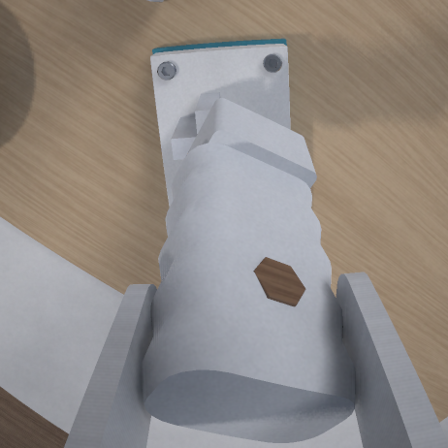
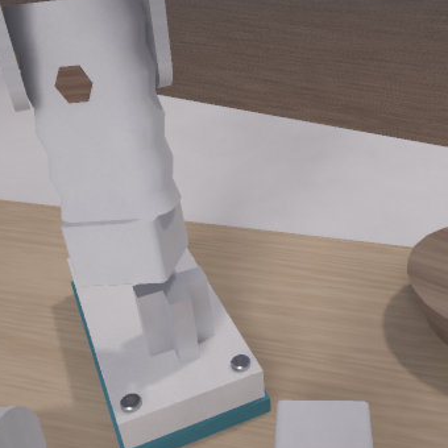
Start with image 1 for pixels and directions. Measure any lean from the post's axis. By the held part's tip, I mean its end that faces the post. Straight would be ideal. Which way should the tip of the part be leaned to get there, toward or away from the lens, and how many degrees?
Away from the lens, 11°

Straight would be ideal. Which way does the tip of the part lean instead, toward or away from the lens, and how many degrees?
Toward the lens, 11°

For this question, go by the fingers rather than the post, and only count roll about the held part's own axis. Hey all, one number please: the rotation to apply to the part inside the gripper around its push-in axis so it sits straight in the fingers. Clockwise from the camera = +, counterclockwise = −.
-31°

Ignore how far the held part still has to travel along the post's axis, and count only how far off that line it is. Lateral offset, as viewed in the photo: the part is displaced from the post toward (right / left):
Right

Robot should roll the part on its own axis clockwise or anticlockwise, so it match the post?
anticlockwise

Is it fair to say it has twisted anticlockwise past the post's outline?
No

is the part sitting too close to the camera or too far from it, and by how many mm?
too close to the camera, 1 mm

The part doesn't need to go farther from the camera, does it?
Yes, it does.

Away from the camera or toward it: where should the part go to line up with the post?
Away from it
